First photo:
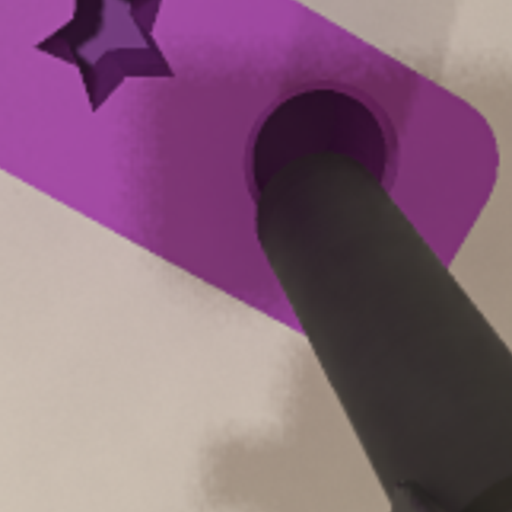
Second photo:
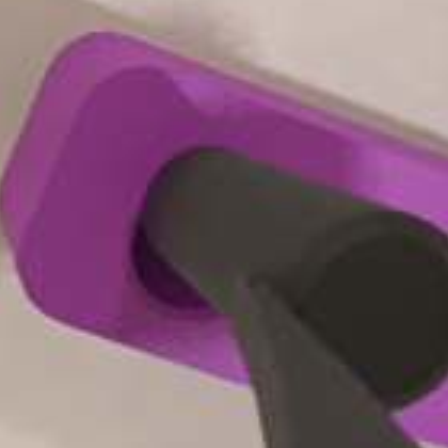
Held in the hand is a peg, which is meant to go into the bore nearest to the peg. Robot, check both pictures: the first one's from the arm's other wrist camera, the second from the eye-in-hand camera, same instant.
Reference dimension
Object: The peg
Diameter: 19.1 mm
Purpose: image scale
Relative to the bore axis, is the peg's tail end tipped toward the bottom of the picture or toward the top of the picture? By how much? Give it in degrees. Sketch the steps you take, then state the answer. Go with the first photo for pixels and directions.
Leading end at (317, 211)
50 mm back along its center line: (414, 363)
If it were straight, that would be at (409, 306)
The difference has a component of 59.3 px toward the bottom of the picture
At about 8.48 px/mm, that's 59.3 / 8.48 = 7.0 mm
Its tail end leans asin(7.0 / 50) = 8° that way, so its leading end points toward the top of the picture
So: 8° down
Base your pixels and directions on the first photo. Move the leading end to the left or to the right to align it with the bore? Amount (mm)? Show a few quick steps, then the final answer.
Leading end at (317, 211), bore at (322, 160)
Gap along the axis ≈ 2.3 mm
Pushed straight in, it lands at (314, 207)
Its miss has a component of 6.8 px to the left
Scale that way ≈ 6.7 px/mm
Offset = 6.8 / 6.7 = 1.0 mm
So: 1.0 mm right
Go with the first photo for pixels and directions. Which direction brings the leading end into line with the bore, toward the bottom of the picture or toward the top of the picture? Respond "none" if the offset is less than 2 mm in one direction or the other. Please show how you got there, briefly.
Leading end at (317, 211), bore at (322, 160)
Gap along the axis ≈ 2.3 mm
Pushed straight in, it lands at (314, 207)
Its miss has a component of 47.3 px toward the bottom of the picture
Scale that way ≈ 6.79 px/mm
Offset = 47.3 / 6.79 = 7.0 mm
So: up
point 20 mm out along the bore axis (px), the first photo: (354, 187)
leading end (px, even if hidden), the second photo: (204, 208)
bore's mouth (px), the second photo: (198, 249)
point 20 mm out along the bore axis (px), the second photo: (228, 287)
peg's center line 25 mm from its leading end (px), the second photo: (237, 228)
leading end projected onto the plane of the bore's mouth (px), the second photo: (201, 204)
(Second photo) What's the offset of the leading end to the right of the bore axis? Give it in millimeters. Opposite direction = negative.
0.1
